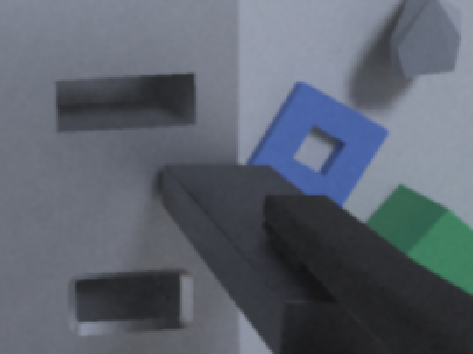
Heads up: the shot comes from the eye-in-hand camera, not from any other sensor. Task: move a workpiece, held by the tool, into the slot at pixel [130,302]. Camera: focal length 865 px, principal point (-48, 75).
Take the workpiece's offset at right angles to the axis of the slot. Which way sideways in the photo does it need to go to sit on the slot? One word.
left

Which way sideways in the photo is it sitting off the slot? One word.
right

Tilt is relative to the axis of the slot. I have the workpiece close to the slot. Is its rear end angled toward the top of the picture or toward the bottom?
Bottom

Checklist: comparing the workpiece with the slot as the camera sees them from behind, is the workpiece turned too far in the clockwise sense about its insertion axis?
Yes

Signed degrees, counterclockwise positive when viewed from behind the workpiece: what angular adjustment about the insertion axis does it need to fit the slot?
+3

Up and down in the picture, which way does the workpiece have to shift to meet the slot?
Down

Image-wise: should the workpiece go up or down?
Down
